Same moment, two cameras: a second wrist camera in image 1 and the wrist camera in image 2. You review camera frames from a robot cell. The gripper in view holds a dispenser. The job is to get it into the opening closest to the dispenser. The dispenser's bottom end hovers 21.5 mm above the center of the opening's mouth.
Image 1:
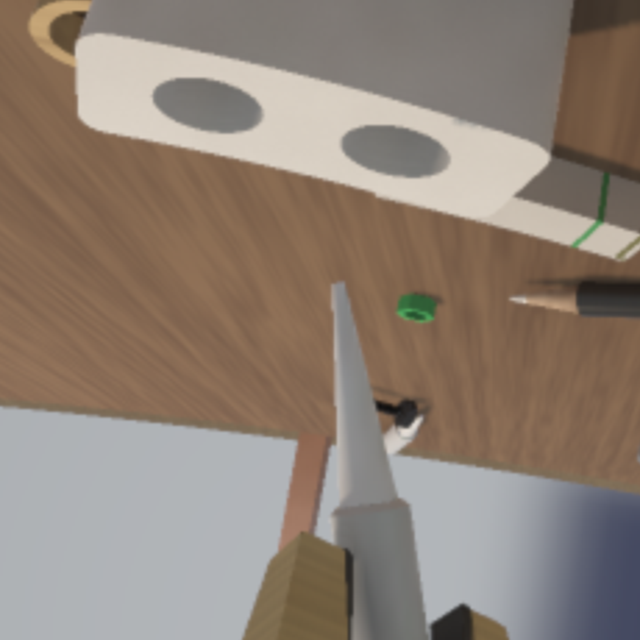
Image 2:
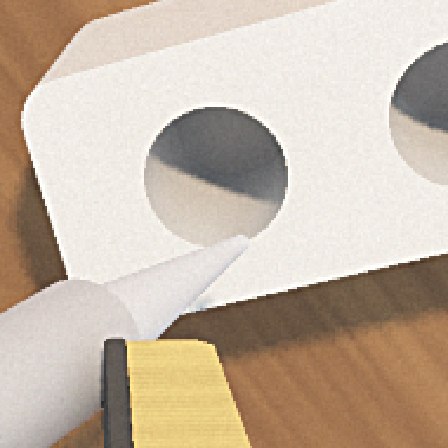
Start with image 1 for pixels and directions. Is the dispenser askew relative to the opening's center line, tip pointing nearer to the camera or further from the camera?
Nearer

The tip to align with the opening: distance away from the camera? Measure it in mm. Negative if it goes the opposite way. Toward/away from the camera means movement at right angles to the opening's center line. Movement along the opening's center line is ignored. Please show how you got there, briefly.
Image 1: tip at (338, 283), opening at (395, 152)
Image 2: tip at (241, 242), opening at (215, 178)
Let g be the gap along the axis, d the offset away from image 1's camera, and s the offset to the right in image 1
s ≈ -3.8 mm
In image 1 it looks 18.2 mm out along the axis: 0.89 g + 0.46 d + 0.01 s = 18.2
In image 2 it looks 5.0 mm out along the axis: 0.28 g - 0.72 d + 0.63 s = 5.0
Solving: g = 21.5 mm, d = -1.9 mm
So: 1.9

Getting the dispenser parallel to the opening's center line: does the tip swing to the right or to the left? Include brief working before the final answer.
Tip at (338, 283)
30 mm back along its center line: (370, 511)
If it were straight, that would be at (295, 509)
The difference has a component of 75.1 px to the right
At about 7.88 px/mm, that's 75.1 / 7.88 = 9.5 mm
Its rear end leans asin(9.5 / 30) = 18° that way, so its tip points to the left
So: Right

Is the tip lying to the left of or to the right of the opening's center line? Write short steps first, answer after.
Tip at (338, 283), opening at (395, 152)
Gap along the axis ≈ 21.5 mm
Pushed straight in, it lands at (368, 140)
Its miss has a component of 28.4 px to the left
Scale that way ≈ 7.39 px/mm
Offset = 28.4 / 7.39 = 3.8 mm
So: Left
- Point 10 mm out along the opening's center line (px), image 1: (382, 215)
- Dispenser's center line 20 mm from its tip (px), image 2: (141, 305)
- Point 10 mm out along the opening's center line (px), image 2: (206, 205)
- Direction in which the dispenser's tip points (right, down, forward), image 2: [0.52, -0.37, 0.77]
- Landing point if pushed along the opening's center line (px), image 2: (256, 179)

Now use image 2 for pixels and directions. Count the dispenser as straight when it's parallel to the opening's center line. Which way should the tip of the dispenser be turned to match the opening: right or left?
Left

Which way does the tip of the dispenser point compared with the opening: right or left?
Right

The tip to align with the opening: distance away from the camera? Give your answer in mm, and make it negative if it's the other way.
1.0

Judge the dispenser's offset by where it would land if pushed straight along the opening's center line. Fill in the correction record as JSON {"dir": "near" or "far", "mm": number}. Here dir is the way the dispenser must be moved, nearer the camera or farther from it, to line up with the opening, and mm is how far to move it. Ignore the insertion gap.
{"dir": "far", "mm": 1.0}
